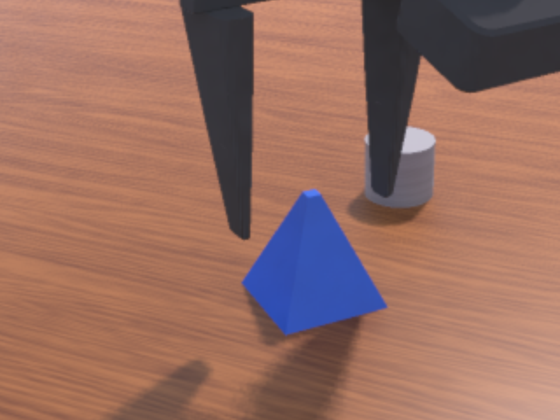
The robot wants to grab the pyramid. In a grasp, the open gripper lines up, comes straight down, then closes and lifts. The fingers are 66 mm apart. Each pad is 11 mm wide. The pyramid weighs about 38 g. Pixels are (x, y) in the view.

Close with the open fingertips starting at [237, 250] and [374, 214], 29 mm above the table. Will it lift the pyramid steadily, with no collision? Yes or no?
Yes
